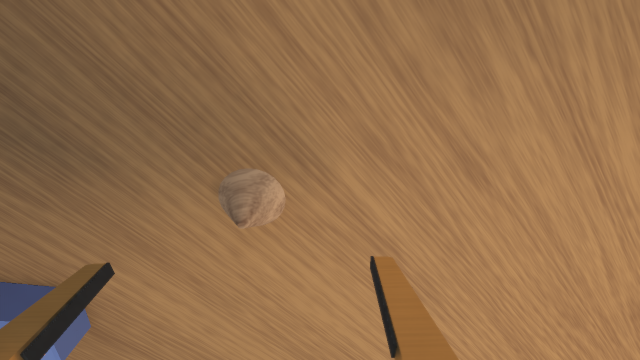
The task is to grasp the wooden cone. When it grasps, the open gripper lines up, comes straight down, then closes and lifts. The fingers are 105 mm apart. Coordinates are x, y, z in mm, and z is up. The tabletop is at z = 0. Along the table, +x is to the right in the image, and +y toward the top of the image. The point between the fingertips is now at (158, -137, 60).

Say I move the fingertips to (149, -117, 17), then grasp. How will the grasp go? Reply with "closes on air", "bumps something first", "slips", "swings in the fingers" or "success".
closes on air
